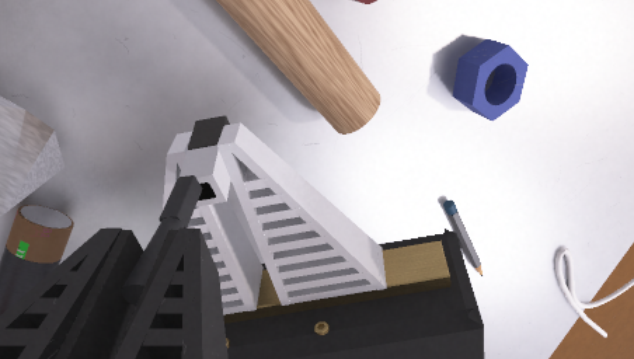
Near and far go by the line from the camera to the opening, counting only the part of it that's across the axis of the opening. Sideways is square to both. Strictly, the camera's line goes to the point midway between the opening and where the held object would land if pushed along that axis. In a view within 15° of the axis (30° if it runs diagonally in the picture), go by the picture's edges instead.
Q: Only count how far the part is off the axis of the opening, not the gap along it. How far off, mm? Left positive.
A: 3.3 mm
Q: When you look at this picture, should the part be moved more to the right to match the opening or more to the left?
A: right
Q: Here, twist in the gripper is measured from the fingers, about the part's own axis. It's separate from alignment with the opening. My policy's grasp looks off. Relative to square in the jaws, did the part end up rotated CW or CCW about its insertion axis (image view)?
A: CCW
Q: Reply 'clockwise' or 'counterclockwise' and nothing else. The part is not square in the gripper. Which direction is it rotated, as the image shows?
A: counterclockwise
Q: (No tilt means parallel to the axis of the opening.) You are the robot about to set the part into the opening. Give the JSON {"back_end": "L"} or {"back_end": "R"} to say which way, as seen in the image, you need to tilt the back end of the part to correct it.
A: {"back_end": "R"}
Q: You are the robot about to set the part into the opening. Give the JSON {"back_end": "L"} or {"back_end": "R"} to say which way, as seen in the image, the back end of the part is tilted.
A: {"back_end": "L"}
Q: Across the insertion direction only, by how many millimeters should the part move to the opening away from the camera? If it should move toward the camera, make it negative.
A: +2.1 mm
